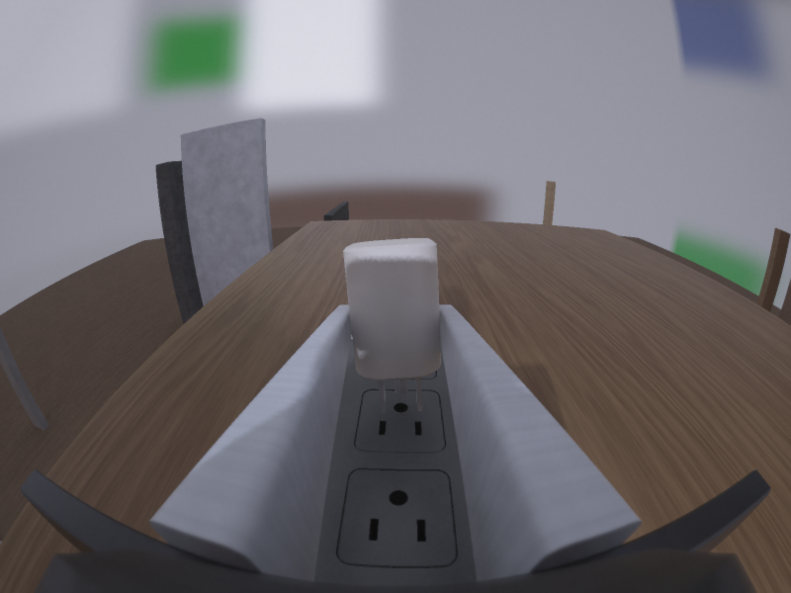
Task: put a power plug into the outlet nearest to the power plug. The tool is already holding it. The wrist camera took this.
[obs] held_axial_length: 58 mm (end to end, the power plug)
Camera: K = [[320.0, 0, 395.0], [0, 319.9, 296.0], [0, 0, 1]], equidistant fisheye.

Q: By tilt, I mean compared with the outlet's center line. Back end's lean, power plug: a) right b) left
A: b
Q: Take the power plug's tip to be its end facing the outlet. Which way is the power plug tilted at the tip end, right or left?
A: Right
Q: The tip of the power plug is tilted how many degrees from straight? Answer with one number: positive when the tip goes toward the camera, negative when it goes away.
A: +10°
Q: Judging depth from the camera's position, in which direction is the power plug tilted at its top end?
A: Away from the camera's position
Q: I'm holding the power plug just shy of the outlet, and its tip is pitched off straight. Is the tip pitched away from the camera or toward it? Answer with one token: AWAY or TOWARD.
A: TOWARD
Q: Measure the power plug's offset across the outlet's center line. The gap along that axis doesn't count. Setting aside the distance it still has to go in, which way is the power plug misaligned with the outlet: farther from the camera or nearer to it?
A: Farther
